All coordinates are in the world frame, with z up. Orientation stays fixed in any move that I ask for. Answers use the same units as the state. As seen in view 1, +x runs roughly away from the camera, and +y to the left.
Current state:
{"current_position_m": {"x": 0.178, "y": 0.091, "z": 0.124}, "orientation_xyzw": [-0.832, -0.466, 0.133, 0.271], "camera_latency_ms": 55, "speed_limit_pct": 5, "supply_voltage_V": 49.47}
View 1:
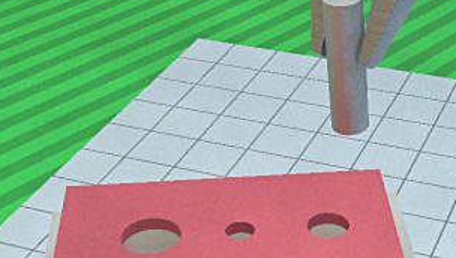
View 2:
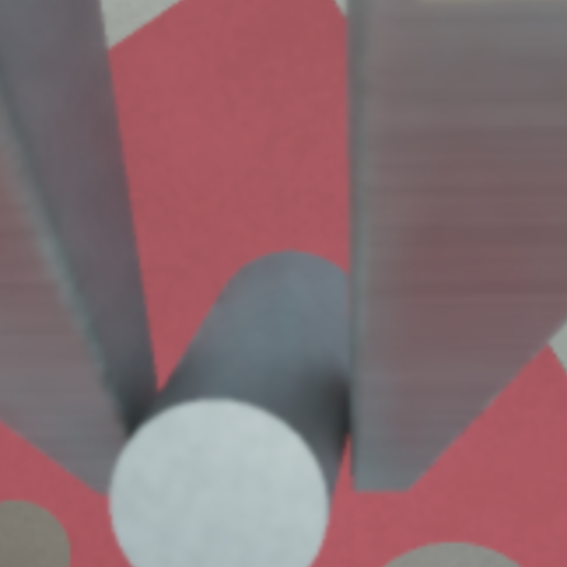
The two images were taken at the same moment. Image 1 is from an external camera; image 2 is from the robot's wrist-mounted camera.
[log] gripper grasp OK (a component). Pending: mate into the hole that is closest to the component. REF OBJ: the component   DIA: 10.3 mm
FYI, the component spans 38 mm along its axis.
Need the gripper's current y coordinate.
0.091

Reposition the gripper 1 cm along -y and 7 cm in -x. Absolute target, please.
{"x": 0.108, "y": 0.081, "z": 0.124}

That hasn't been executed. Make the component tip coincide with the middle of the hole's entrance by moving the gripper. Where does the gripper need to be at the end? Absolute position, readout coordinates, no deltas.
{"x": 0.173, "y": 0.098, "z": 0.094}
